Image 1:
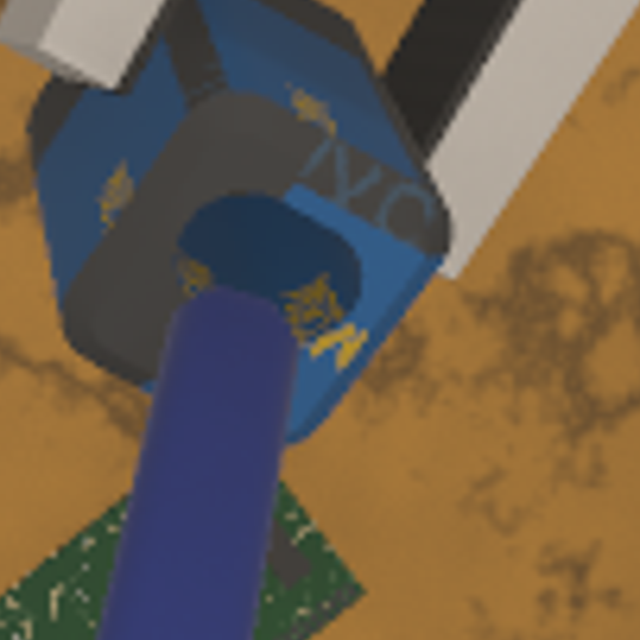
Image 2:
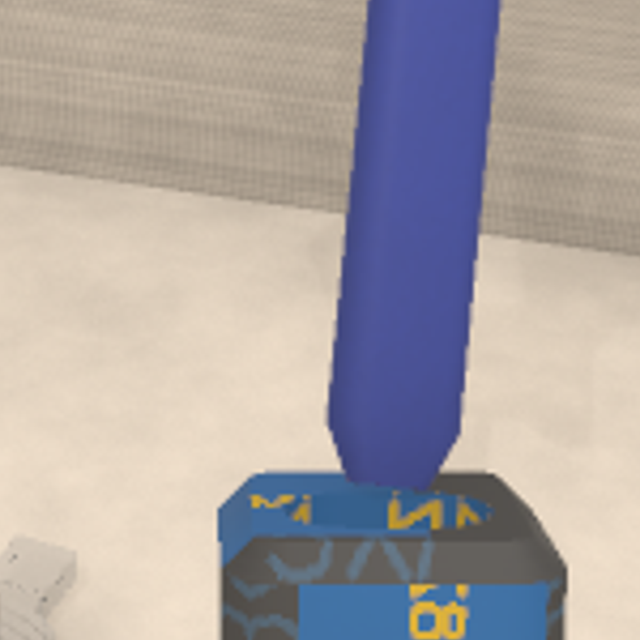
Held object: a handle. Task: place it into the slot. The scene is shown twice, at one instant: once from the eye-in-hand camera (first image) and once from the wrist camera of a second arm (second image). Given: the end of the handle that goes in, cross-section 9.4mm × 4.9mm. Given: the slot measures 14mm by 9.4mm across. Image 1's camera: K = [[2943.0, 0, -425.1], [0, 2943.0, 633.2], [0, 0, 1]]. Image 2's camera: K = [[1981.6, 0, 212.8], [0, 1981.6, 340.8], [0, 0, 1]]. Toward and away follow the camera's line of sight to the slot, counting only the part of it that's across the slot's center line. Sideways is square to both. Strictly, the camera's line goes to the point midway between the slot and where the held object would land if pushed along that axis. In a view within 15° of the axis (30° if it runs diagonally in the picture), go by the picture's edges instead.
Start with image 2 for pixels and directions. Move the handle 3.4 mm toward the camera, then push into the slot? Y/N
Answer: No. Tilt the handle's tail end 4.8° left and 14.1° toward the camera, pivoting on its leading end. Twist it 14.8° clockwise, as seen from its tail end. Then make that move, and slide it straight in.
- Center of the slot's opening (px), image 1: (268,269)
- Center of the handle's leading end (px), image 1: (240,309)
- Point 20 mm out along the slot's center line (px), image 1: (308,386)
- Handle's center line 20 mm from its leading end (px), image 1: (209,466)
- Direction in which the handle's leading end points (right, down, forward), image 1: [0.27, -0.60, 0.75]
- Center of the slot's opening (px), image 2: (388,509)
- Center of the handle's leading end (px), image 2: (387,486)
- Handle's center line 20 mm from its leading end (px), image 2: (415,196)
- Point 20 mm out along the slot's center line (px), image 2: (392,209)
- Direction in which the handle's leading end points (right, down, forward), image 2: [-0.10, 0.99, -0.07]
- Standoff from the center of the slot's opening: 0.7 mm
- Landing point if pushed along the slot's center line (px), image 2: (387,497)
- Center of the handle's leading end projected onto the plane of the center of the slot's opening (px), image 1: (238,305)
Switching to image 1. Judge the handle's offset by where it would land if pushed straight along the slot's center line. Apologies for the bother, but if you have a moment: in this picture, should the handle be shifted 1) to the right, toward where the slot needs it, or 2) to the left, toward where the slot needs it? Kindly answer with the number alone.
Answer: 1
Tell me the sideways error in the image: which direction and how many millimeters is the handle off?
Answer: Left, 2.8 mm
